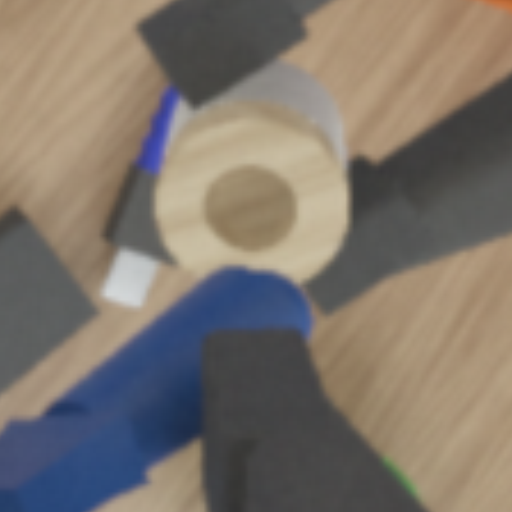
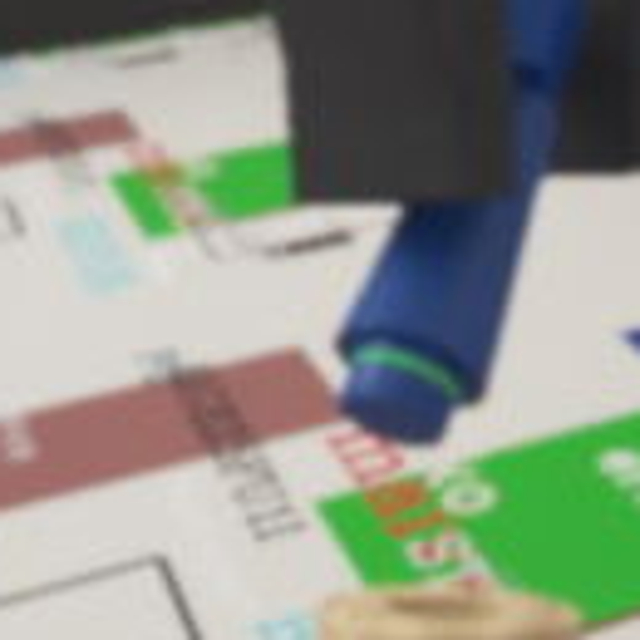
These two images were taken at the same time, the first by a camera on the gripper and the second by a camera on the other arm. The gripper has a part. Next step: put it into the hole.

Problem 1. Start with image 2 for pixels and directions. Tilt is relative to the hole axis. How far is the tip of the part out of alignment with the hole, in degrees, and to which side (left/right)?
16.6 degrees, left

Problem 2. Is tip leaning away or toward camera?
toward

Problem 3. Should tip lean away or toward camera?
away

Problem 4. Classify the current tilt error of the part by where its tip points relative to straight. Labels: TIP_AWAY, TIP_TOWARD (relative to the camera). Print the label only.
TIP_TOWARD

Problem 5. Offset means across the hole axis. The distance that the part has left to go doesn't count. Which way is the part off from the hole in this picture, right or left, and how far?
Left, 6.0 mm

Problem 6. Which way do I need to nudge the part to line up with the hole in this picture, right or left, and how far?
Right, 6.0 mm
